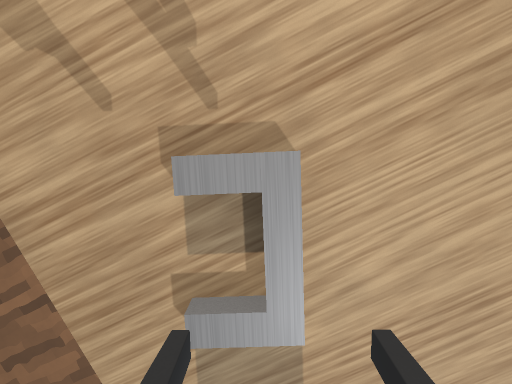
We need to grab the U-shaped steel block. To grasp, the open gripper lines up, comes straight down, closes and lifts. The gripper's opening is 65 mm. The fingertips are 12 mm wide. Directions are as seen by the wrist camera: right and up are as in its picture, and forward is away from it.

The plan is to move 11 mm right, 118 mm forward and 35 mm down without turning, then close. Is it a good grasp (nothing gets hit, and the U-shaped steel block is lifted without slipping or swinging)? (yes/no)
no
